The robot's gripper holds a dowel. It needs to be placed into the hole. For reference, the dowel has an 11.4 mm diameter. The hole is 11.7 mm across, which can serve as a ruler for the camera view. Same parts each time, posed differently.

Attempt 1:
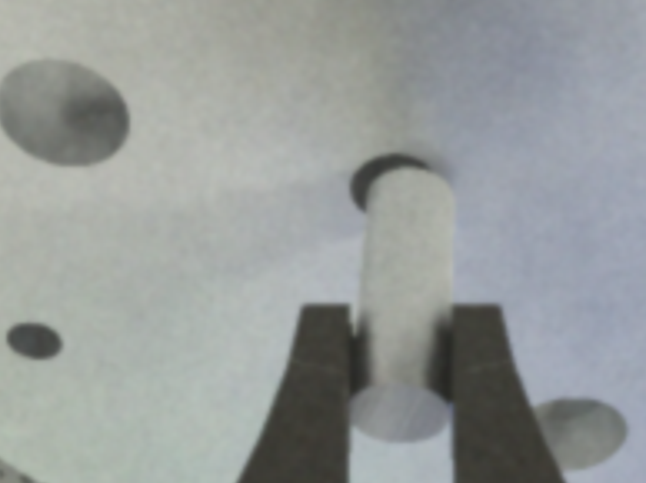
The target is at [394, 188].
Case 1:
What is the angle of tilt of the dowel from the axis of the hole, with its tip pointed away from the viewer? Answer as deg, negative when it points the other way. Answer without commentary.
-4

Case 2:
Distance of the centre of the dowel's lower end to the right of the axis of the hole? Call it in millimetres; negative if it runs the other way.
2.1

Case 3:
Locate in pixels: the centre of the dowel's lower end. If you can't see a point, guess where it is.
[410, 200]

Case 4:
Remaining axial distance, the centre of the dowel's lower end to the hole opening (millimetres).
1.7 mm

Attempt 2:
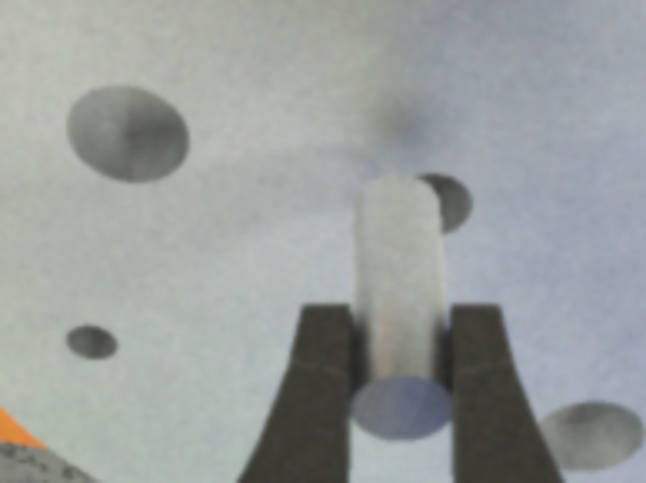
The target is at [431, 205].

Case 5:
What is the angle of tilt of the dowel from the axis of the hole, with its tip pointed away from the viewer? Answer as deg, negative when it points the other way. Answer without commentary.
0

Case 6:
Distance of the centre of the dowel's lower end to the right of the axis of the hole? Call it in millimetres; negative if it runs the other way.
-4.8

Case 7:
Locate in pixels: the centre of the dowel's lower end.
[396, 208]

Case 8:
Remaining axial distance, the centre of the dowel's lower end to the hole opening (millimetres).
8.6 mm

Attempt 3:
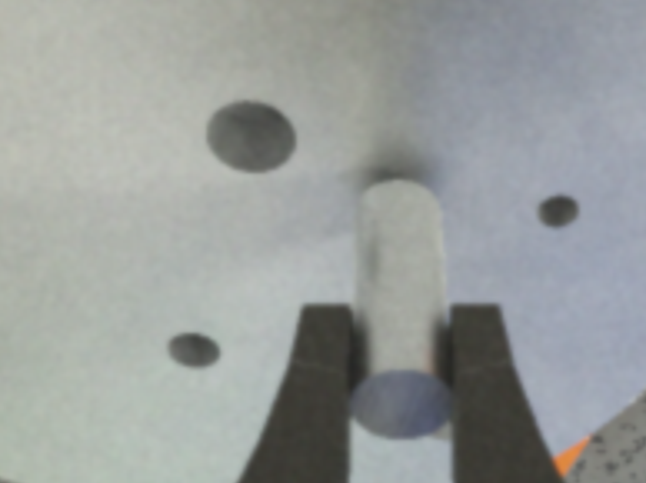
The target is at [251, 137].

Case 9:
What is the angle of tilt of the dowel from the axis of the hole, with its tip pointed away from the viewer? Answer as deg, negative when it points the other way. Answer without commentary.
3

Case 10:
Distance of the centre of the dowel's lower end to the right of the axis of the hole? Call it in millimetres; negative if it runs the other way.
19.8

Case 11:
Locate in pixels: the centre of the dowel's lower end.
[397, 215]

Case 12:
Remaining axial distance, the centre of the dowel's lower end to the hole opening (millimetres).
3.9 mm

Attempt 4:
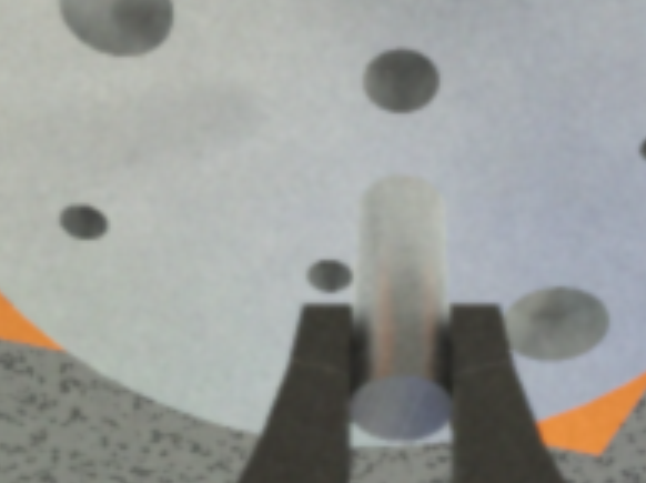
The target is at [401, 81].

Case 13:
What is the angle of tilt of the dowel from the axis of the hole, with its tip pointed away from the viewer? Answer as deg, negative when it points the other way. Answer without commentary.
0

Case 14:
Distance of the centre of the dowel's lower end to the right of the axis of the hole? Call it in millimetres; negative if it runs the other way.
0.0

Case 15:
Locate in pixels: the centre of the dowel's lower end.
[401, 208]

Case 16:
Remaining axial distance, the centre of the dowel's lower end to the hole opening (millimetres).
29.3 mm

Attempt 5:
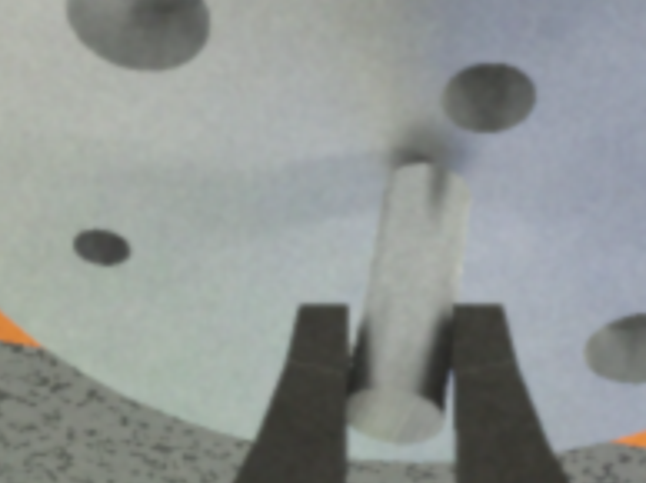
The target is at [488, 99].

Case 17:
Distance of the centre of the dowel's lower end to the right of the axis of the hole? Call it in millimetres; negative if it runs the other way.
-8.3

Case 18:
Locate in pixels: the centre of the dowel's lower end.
[427, 195]

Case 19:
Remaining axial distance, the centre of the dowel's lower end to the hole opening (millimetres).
3.6 mm

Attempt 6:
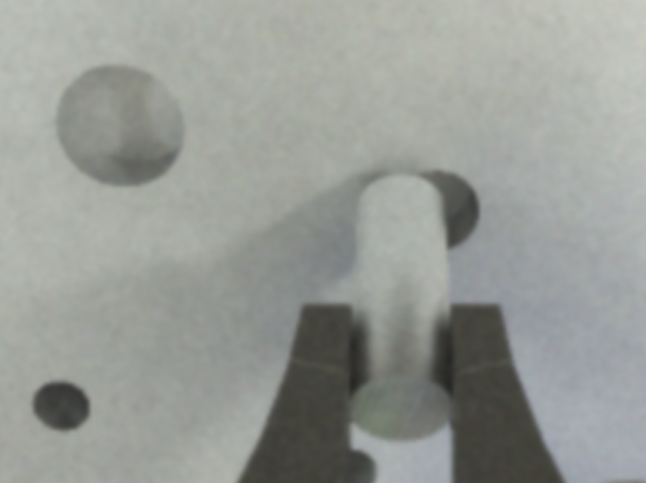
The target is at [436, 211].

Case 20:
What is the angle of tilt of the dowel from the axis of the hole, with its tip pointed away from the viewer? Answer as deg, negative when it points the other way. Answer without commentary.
-20

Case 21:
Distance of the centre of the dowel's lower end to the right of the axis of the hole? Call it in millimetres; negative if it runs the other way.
-4.6

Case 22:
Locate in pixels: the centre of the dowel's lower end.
[401, 208]

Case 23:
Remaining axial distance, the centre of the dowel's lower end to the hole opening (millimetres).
2.2 mm

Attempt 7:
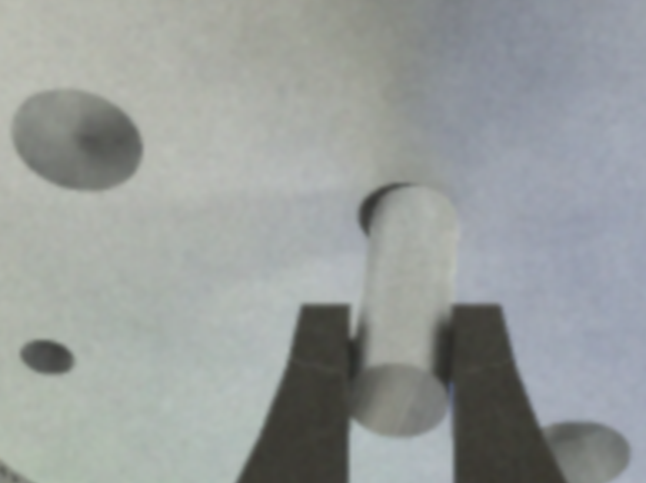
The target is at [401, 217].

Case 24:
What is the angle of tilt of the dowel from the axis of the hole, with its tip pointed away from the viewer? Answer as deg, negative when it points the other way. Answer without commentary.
6

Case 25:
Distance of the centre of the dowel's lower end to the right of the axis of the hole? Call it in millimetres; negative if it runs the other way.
1.8

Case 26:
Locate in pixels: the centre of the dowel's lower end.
[414, 221]

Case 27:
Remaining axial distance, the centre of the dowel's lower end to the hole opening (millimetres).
0.9 mm

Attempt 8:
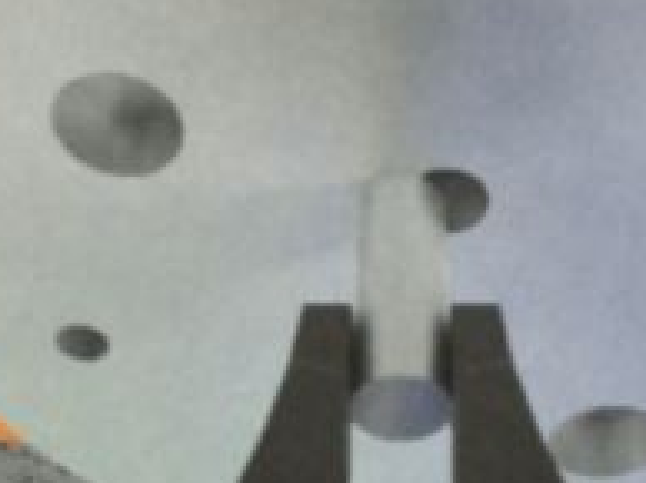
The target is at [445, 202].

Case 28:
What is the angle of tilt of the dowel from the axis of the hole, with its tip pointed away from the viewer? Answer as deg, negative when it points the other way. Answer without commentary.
2

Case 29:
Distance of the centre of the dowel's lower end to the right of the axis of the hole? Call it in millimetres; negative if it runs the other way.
-5.8

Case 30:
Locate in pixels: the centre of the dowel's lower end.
[401, 208]

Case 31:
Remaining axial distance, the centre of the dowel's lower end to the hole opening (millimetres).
0.3 mm
